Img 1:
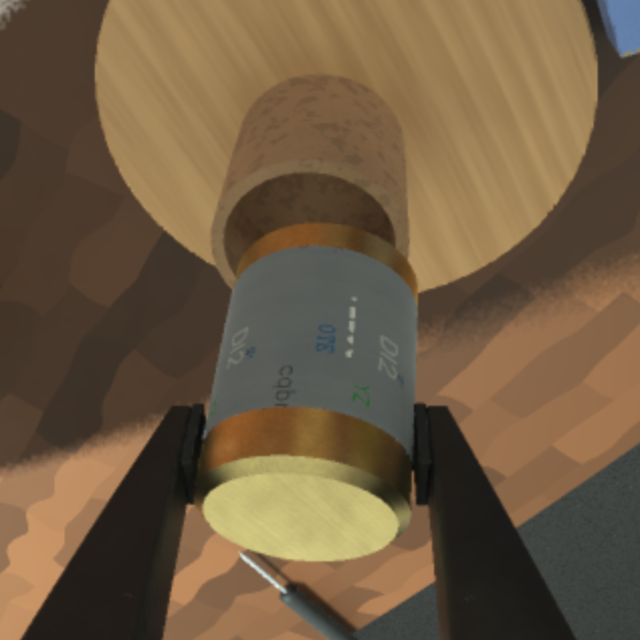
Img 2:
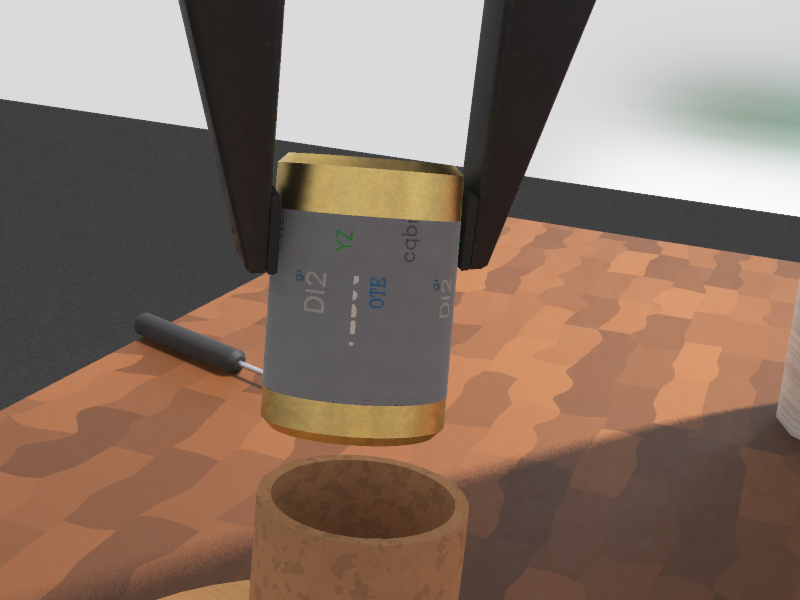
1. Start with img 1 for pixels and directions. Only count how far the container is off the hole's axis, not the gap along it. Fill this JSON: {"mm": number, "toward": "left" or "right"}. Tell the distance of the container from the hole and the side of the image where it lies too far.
{"mm": 4.6, "toward": "right"}
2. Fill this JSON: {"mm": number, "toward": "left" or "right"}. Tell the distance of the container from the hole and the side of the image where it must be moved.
{"mm": 4.6, "toward": "left"}
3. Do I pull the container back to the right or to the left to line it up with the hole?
left
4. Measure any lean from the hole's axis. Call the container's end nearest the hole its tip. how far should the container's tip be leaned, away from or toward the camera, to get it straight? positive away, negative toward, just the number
+10°
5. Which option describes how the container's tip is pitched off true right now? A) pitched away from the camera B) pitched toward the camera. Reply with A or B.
B
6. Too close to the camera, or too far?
Too close.
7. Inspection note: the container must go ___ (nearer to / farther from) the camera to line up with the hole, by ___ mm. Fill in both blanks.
Farther from, 3.6 mm
